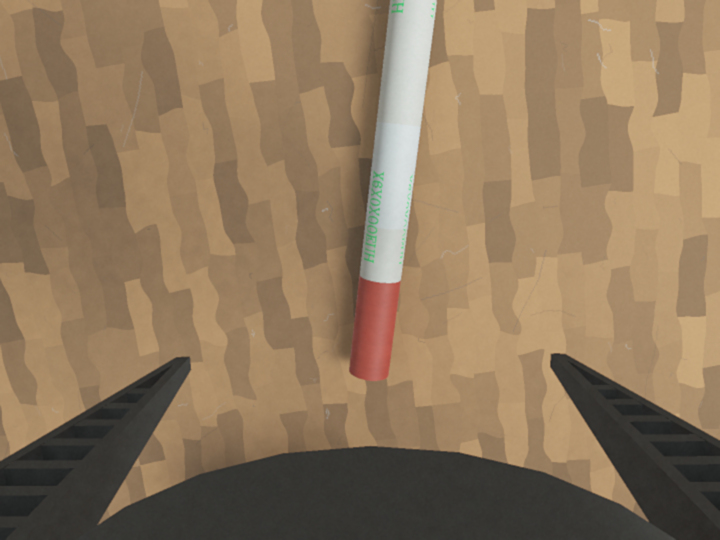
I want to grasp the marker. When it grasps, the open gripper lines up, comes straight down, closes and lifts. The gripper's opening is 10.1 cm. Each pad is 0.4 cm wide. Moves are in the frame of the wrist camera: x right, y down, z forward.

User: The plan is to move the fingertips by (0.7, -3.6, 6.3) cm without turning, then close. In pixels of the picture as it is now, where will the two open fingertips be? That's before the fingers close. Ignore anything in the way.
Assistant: (253, 244) and (515, 241)

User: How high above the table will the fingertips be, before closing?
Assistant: 0.5 cm

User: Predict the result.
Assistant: It's held firmly, and lifts cleanly.
